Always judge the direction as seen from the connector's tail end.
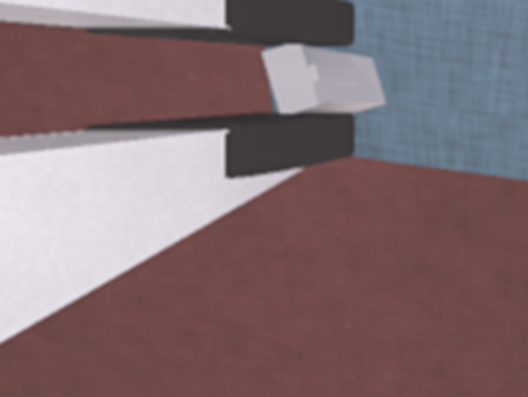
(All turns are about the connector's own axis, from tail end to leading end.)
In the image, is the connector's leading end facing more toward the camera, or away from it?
away
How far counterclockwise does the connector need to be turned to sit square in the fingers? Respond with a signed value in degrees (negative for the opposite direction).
-18
